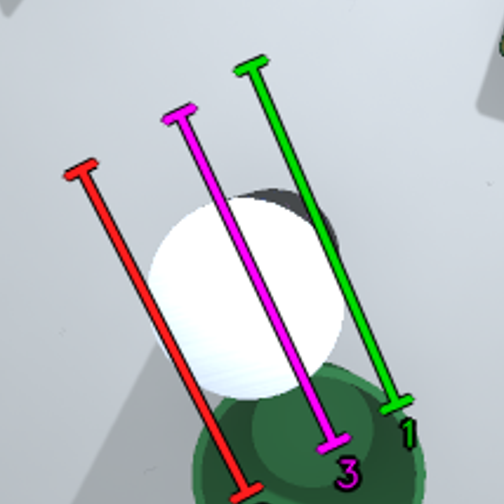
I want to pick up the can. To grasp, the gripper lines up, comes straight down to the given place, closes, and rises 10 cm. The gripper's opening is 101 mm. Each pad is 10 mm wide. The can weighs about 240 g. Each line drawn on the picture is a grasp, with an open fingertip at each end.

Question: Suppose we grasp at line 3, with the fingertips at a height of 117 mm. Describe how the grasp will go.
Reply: It's held firmly, and lifts cleanly.
